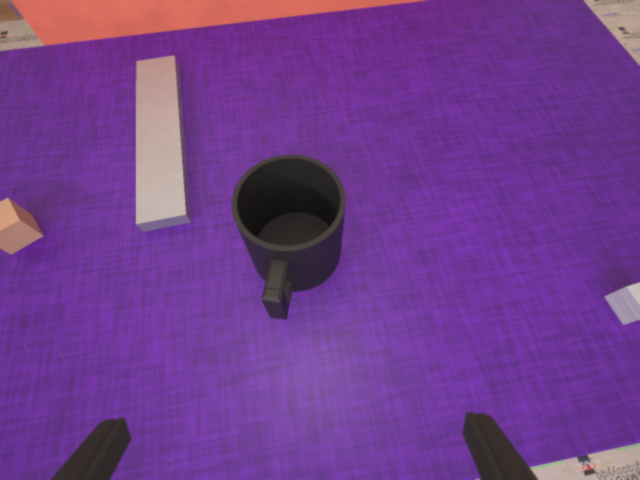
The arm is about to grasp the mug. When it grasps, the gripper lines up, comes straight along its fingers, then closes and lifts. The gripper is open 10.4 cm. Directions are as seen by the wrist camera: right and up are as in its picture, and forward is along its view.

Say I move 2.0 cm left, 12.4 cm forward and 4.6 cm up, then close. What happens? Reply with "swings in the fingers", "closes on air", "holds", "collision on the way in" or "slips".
holds
